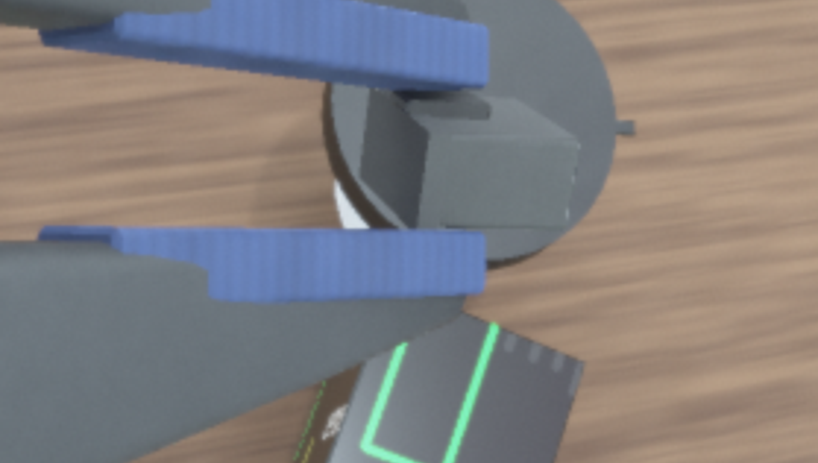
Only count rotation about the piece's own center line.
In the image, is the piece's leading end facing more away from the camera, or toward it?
away
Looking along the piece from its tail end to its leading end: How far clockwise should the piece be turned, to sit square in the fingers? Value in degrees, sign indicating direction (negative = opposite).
-19
